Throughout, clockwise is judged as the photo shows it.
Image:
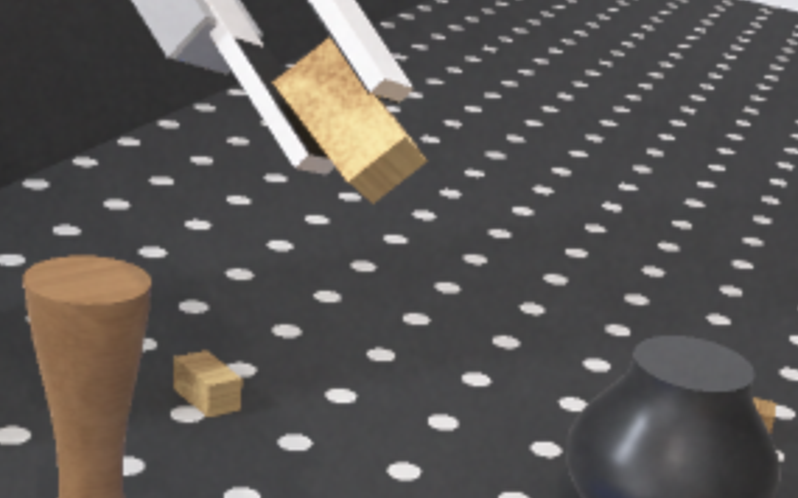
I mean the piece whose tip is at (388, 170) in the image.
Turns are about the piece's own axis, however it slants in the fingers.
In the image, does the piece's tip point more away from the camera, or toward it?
Toward
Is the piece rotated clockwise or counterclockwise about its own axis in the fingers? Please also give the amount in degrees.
Clockwise, 19°
